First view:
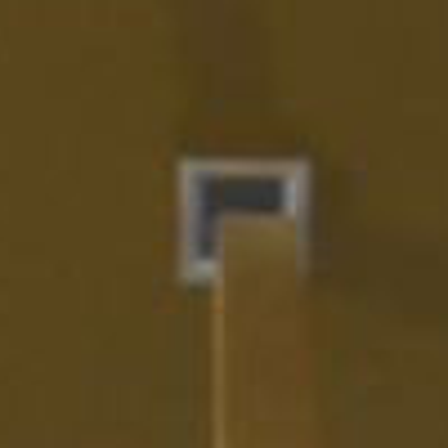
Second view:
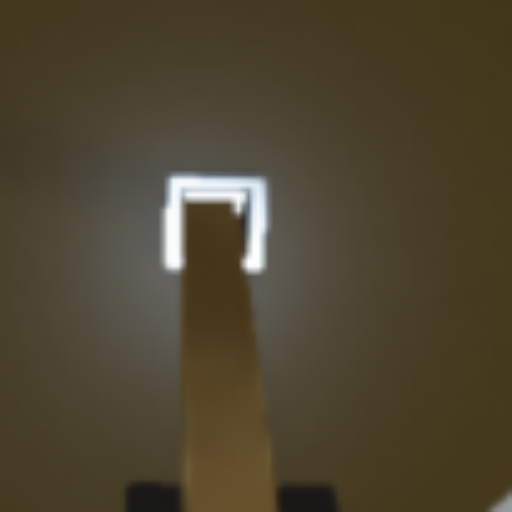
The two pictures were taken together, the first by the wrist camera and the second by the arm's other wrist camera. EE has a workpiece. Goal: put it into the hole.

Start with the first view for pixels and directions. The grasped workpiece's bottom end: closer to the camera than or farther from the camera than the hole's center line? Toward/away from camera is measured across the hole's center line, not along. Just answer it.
farther

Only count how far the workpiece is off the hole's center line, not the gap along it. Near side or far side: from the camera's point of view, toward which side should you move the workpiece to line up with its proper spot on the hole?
Near side
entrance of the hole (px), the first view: (243, 223)
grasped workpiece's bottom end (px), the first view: (254, 251)
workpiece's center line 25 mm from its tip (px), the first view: (259, 316)
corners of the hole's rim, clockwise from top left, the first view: (201, 180), (287, 182), (285, 264), (199, 263)
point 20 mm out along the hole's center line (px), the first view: (246, 271)
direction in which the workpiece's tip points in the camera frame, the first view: [0.11, -0.33, 0.94]
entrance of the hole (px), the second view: (215, 223)
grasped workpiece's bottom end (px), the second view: (209, 225)
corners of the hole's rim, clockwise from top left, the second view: (185, 193), (248, 194), (245, 254), (183, 252)
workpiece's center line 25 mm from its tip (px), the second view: (212, 272)
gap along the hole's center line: 6 mm
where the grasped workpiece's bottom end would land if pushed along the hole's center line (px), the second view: (208, 214)
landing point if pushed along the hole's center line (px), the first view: (253, 236)
